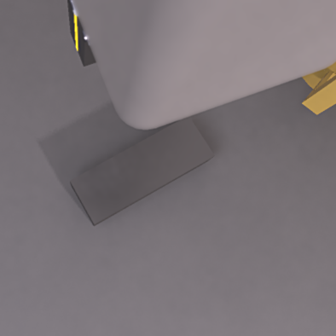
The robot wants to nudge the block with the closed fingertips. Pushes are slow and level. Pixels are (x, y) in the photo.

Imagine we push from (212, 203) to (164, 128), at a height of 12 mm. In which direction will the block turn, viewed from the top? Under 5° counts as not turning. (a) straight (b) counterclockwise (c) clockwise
b
